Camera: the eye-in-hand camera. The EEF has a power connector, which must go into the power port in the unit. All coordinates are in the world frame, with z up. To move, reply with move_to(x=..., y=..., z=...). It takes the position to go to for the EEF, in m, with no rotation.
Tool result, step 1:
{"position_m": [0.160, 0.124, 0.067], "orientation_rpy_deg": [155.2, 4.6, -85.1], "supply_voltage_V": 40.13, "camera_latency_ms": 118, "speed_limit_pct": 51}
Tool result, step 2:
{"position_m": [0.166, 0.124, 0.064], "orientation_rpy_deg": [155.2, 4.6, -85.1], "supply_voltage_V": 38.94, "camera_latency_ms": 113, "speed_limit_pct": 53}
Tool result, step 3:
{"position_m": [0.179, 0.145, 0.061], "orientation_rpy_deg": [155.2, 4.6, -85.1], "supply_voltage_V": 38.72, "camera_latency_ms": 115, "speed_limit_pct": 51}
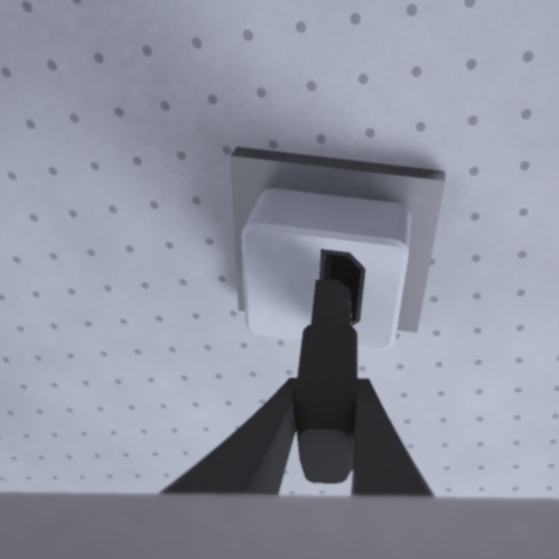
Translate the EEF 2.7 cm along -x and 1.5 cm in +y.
move_to(x=0.152, y=0.160, z=0.061)
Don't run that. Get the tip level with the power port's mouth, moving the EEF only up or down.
move_to(x=0.179, y=0.145, z=0.055)
